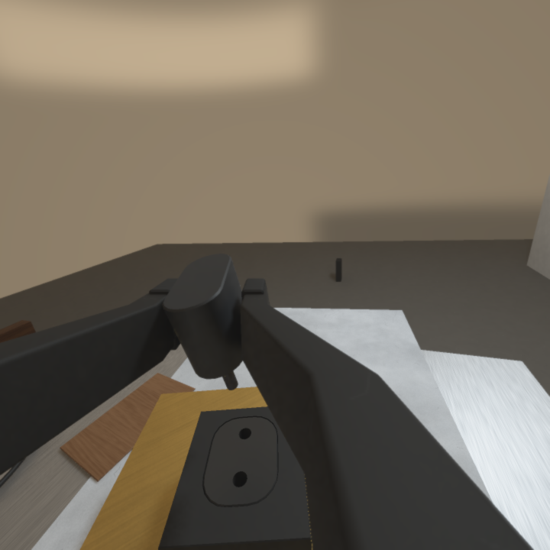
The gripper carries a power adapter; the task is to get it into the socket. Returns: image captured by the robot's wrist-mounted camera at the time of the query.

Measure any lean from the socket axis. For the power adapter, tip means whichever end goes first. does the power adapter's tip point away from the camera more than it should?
yes

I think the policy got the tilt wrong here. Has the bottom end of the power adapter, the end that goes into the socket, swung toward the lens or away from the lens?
away

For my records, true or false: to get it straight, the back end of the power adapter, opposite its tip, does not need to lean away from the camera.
False

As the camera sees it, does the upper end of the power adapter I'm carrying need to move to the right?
Yes

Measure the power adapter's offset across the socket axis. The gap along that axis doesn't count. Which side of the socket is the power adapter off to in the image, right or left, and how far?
Right, 4 mm

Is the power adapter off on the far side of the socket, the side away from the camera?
Yes

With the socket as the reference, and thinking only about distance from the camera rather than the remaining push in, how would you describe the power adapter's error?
Further from the camera than the target
